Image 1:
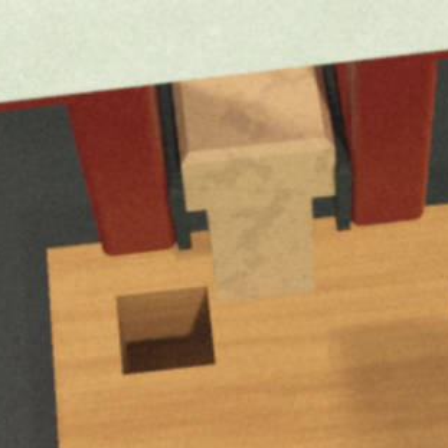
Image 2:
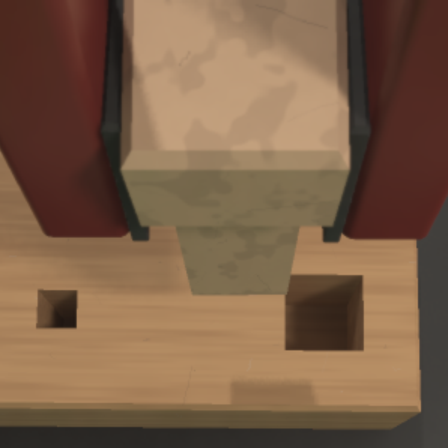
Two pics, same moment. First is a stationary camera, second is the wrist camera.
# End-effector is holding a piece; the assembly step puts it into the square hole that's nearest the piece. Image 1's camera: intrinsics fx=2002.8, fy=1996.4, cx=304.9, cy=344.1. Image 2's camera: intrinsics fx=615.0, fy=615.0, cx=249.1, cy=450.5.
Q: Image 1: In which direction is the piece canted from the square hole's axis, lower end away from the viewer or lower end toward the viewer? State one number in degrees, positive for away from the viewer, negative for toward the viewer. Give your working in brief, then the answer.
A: If it were straight, the piece would be seen about 33° from end-on
It's seen about 33° from end-on
Its top leans 33 - 33 = 0°
Answer: 0
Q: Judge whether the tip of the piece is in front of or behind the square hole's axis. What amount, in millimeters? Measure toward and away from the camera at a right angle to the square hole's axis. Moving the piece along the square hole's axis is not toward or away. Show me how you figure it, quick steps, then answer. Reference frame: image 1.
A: Image 1: lower end at (260, 257), square hole at (165, 329)
Image 2: lower end at (239, 249), square hole at (324, 312)
Let g be the gap along the axis, d the offset away from image 1's camera, and s the offset to the right in image 1
s ≈ 14.1 mm
In image 1 it looks 7.3 mm out along the axis: 0.52 g + 0.86 d - 0.04 s = 7.3
In image 2 it looks 3.3 mm out along the axis: 0.35 g - 0.86 d - 0.38 s = 3.3
Solving: g = 19.0 mm, d = -2.3 mm
Answer: 2.3 mm in front
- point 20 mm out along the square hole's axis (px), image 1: (151, 253)
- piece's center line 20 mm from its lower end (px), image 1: (254, 168)
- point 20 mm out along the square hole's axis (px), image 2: (345, 262)
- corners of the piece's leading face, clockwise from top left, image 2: (192, 204), (285, 204), (286, 295), (192, 295)
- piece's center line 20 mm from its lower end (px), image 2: (237, 166)
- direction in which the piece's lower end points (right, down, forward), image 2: [-0.01, 0.10, 1.00]
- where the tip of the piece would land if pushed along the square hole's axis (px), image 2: (238, 299)
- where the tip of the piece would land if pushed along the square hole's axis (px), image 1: (267, 330)
